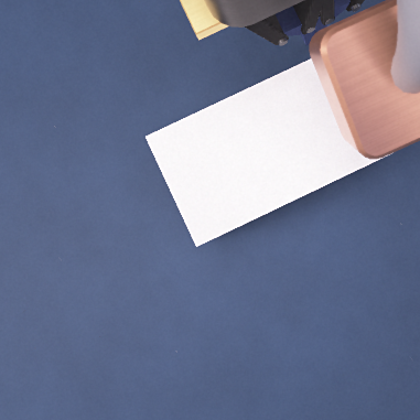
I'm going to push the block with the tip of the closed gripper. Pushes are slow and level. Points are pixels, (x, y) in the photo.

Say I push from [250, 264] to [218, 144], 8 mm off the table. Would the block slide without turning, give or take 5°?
No.
